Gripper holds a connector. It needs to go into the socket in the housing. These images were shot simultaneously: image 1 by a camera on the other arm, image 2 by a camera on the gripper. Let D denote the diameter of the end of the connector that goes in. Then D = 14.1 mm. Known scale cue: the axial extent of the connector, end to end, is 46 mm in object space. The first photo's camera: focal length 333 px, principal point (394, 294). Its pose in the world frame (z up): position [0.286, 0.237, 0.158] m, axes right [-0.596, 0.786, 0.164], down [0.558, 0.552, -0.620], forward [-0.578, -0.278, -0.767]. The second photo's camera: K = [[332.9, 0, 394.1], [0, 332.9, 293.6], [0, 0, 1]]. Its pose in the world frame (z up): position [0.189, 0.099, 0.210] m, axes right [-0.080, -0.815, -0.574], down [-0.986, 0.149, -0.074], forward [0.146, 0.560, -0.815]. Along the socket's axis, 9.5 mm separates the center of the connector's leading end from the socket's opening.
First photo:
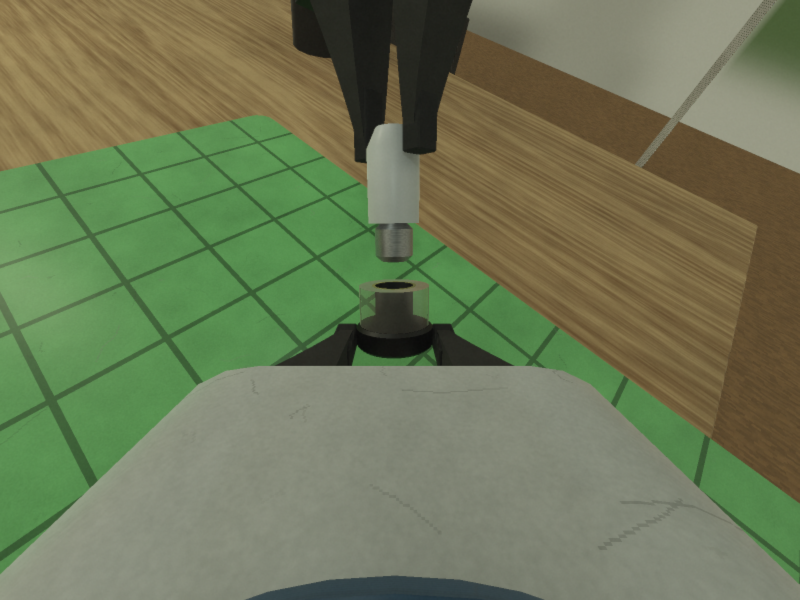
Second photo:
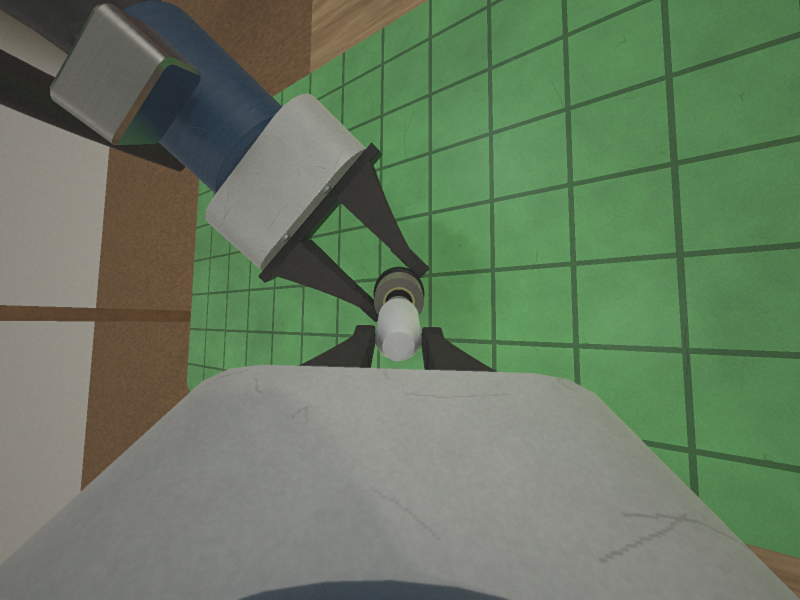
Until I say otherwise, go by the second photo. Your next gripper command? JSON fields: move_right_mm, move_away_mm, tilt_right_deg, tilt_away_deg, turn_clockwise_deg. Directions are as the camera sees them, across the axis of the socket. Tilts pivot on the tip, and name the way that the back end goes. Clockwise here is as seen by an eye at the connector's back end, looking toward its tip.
{"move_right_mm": 0.2, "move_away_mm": 0.0, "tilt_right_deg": 0, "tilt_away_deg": 0, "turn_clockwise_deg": 0}
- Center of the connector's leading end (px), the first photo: (394, 260)
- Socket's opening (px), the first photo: (394, 285)
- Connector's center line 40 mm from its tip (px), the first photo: (392, 147)
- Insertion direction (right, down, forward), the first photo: [0.01, 0.98, 0.22]
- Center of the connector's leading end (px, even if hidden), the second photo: (398, 307)
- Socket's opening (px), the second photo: (398, 302)
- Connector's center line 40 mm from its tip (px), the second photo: (398, 339)
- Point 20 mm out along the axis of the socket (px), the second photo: (399, 314)
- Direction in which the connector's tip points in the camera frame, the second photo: [0.01, -0.28, 0.96]
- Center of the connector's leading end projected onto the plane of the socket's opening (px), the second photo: (398, 302)
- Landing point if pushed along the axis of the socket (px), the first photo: (394, 285)
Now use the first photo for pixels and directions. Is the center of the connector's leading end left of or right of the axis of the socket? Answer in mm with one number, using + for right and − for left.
0
